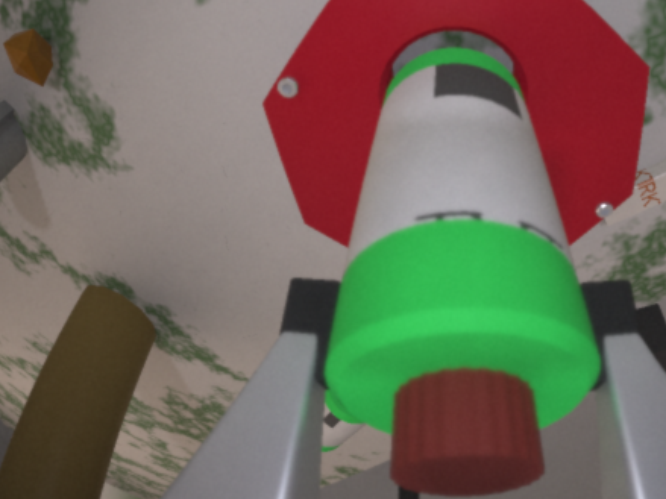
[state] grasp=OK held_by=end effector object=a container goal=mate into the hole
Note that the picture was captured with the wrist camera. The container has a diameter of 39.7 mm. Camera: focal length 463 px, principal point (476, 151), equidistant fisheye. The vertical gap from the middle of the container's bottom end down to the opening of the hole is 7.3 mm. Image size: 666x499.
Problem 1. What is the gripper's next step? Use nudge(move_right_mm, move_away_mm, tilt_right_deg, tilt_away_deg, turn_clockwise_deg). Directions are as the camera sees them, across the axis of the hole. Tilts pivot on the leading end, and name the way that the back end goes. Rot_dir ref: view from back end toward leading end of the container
nudge(0.0, -0.4, 0, 0, 0)
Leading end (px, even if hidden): (453, 110)
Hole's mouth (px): (453, 98)
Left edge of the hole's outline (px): (385, 100)
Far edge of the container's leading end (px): (455, 162)
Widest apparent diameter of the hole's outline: 136 px
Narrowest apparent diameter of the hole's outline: 121 px
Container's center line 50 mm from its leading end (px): (457, 230)
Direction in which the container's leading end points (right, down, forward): [-0.05, -0.54, 0.84]
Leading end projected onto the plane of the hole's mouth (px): (453, 99)
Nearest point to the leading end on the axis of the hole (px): (453, 109)
